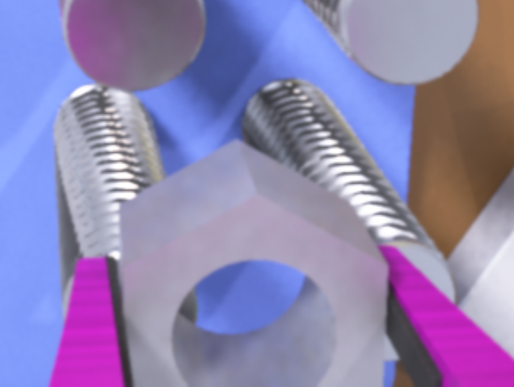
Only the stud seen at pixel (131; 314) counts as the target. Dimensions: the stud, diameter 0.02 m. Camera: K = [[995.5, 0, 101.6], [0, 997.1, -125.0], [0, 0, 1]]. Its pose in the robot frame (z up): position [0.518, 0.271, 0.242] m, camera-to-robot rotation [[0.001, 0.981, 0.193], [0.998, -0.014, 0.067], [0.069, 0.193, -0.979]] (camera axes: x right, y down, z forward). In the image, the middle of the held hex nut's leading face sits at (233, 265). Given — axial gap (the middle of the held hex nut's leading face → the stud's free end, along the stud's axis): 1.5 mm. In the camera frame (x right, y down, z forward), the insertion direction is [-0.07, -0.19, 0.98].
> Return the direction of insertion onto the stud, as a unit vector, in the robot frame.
[0.00, 0.00, -1.00]

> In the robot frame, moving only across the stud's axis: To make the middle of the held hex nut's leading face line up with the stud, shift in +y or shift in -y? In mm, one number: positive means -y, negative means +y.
14.0

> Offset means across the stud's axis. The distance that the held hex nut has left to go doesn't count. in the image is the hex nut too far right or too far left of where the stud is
too far right

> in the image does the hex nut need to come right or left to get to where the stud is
left

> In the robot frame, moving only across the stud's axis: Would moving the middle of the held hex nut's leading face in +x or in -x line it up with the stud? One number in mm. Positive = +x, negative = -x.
7.8

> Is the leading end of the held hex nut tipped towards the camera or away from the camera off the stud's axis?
Away

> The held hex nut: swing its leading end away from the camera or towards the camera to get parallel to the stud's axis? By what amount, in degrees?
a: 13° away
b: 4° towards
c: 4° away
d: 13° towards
b

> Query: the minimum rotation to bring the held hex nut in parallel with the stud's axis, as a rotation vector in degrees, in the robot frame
[-3, 4, 0]

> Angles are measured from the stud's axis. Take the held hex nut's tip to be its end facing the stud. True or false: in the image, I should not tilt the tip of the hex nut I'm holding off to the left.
False

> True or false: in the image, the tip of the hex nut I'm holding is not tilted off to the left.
True

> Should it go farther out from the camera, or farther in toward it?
Farther out from the camera, 4.4 mm.

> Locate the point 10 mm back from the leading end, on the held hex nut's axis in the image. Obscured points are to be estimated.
(245, 306)

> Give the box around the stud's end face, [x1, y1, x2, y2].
[67, 256, 194, 371]

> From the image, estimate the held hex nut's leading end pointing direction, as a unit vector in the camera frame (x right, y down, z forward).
[-0.02, -0.13, 0.99]

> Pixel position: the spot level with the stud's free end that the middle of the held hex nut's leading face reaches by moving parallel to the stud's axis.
(231, 259)

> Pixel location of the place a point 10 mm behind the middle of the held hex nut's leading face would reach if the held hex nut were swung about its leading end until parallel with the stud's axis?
(248, 310)
